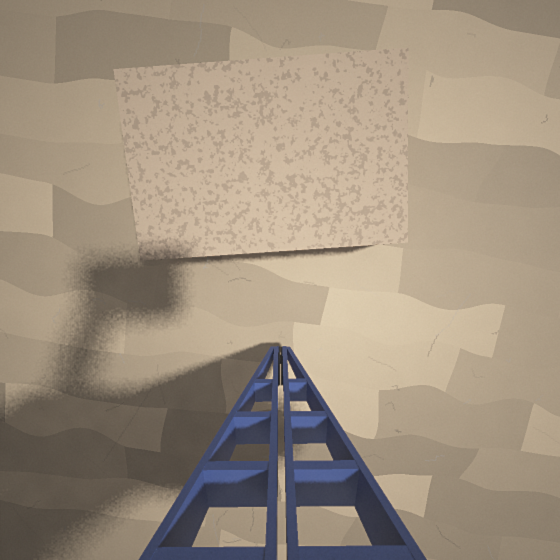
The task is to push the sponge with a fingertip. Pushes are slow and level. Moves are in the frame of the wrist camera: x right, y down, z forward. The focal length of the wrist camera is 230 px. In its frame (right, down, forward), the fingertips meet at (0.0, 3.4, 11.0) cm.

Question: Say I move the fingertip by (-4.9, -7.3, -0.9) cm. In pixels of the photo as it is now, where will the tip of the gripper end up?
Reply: (169, 191)

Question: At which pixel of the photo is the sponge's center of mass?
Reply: (269, 173)

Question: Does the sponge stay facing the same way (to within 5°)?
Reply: No.
